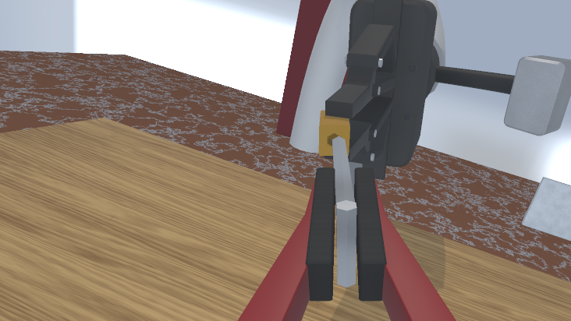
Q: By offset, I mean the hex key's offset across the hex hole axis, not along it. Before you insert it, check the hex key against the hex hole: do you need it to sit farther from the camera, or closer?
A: Farther

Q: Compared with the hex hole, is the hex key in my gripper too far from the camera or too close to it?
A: It's too close to the camera.

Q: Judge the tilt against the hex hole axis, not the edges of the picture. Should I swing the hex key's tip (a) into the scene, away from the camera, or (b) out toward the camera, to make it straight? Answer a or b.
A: b

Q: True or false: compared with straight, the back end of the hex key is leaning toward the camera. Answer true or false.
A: true

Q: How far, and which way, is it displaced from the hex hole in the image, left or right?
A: 1.9 mm right

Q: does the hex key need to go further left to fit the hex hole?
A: yes

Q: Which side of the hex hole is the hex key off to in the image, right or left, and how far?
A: Right, 1.9 mm
